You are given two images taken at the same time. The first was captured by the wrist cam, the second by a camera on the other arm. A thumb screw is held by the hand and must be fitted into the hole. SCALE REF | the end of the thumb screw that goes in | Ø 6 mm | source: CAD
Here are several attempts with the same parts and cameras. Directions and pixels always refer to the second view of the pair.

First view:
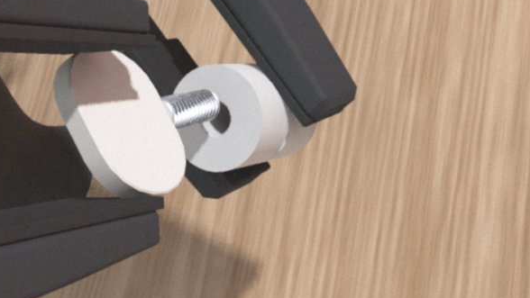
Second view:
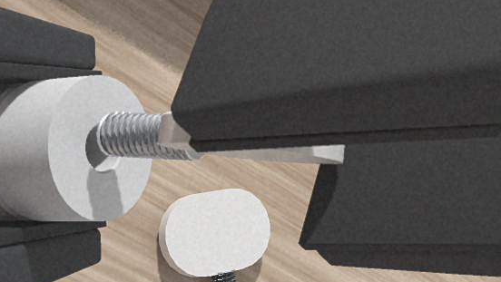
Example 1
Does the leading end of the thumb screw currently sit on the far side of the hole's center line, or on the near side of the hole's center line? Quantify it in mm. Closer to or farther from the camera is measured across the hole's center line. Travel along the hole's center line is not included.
1.9 mm to the near side

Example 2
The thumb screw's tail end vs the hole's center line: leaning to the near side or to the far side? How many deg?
2 deg to the far side
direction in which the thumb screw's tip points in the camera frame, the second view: [-0.93, -0.03, 0.37]

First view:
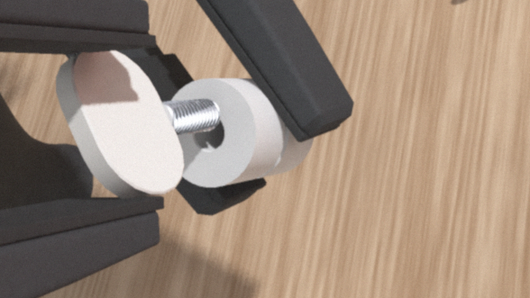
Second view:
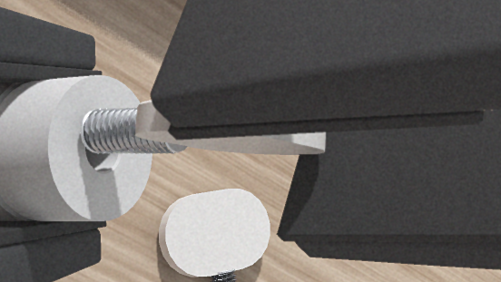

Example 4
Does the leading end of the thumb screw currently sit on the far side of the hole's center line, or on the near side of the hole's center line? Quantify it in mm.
2.4 mm to the near side

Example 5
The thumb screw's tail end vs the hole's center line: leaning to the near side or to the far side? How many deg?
0 deg
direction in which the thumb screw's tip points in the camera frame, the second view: [-0.91, 0.01, 0.41]
